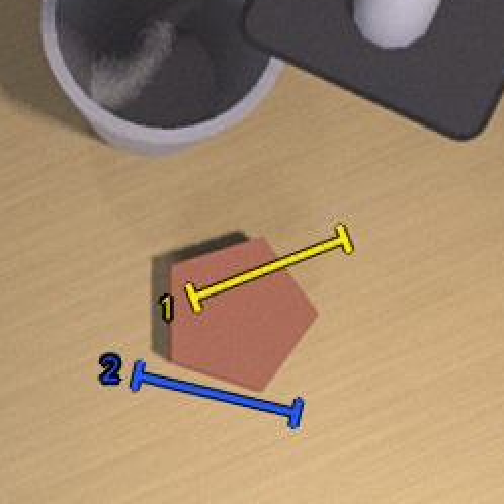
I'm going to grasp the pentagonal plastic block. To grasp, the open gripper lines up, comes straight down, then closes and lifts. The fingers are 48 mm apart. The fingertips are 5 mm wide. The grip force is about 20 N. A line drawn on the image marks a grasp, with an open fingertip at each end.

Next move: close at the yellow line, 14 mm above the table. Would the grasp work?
No
